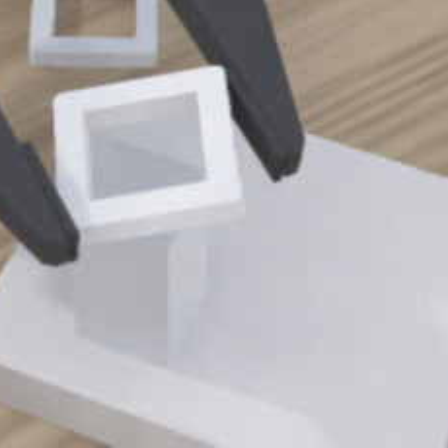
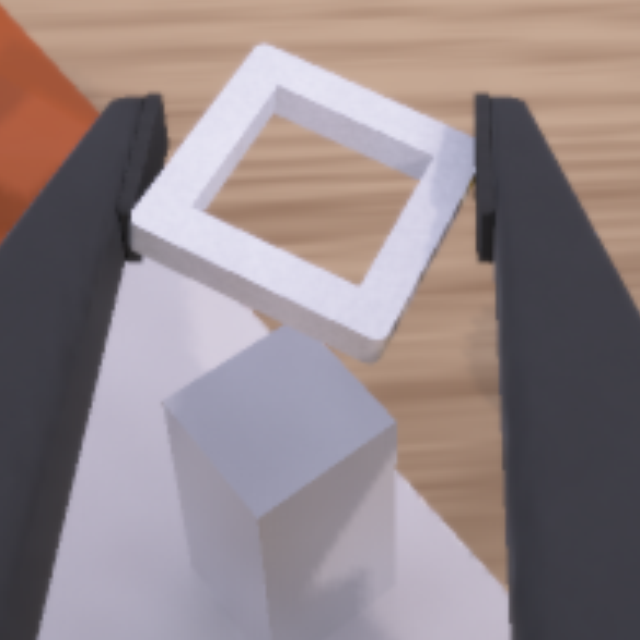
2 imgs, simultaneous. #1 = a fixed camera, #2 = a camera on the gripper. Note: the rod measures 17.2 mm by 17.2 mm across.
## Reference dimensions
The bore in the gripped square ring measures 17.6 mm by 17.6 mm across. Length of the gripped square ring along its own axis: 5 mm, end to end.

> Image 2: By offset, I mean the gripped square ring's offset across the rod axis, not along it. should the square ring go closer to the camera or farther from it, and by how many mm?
closer to the camera, 9.5 mm
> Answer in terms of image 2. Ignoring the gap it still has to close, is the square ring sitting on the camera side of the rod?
No
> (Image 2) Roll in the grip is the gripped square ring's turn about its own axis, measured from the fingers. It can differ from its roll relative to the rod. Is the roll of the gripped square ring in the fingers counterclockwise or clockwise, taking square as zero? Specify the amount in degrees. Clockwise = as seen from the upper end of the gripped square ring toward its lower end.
clockwise, 23 degrees
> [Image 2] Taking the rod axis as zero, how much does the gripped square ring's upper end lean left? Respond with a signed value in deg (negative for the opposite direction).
-8
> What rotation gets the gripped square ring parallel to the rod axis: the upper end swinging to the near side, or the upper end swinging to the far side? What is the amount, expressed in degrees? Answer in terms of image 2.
far side, 6 degrees
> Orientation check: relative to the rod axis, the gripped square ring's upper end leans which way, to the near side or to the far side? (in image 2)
near side
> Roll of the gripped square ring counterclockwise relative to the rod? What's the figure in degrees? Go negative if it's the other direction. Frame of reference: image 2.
+27
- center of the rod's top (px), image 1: (140, 193)
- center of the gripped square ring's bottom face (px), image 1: (149, 164)
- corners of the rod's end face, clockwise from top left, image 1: (113, 138), (209, 171), (168, 250), (69, 215)
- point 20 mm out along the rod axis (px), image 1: (139, 111)
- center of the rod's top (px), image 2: (278, 411)
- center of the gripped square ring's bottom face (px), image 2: (310, 208)
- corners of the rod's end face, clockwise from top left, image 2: (162, 400), (297, 315), (396, 421), (257, 518)
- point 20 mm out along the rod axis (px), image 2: (268, 289)
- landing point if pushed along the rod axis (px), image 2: (317, 331)
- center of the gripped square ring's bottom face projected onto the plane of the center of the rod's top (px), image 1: (149, 245)
